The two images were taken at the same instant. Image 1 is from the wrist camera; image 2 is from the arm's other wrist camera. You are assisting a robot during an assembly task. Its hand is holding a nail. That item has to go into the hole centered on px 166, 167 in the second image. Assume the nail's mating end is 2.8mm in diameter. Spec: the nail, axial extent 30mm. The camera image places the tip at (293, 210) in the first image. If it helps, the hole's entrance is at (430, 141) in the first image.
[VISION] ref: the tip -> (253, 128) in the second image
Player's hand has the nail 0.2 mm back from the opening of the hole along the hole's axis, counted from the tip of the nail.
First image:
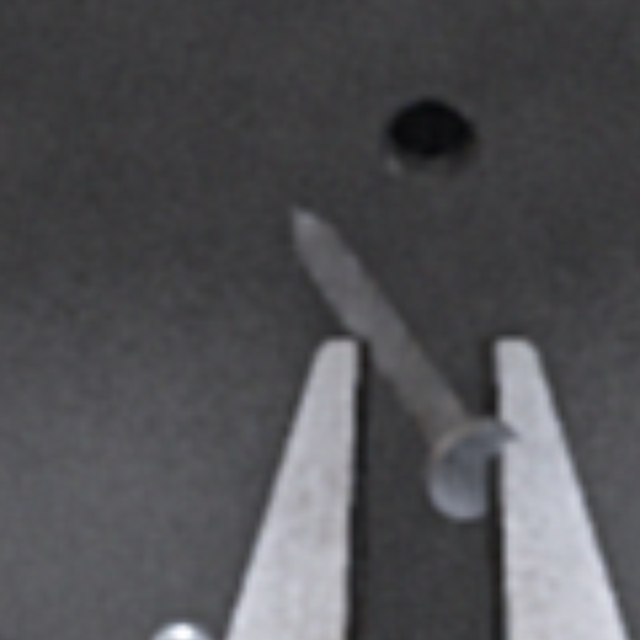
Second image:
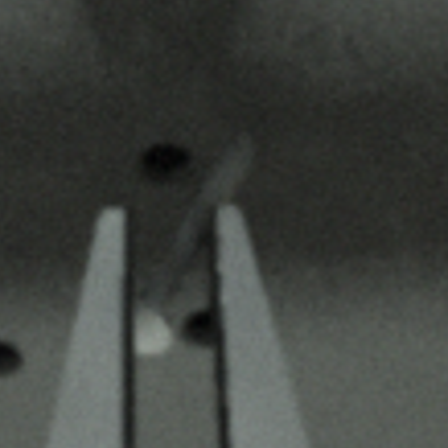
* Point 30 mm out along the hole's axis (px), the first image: (430, 413)
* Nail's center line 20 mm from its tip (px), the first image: (411, 375)
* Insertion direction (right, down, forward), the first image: [0.00, -0.47, 0.88]
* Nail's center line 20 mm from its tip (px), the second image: (181, 254)
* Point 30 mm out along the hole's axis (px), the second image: (172, 385)
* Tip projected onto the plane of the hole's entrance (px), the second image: (253, 127)
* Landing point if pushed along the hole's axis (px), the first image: (293, 208)
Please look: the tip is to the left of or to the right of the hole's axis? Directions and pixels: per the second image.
Right
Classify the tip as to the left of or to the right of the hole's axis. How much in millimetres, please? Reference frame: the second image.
Right, 9.2 mm
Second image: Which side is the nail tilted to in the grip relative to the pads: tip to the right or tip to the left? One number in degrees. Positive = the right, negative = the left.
23
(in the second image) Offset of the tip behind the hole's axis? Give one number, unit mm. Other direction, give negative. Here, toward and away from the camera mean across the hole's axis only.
-4.8
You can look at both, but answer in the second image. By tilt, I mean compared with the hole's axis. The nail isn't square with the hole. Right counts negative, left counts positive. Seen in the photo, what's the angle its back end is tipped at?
23°
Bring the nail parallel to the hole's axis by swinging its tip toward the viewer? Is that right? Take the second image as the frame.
Yes
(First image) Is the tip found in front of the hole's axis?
No
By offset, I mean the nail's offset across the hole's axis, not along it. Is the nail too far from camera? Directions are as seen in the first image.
Yes
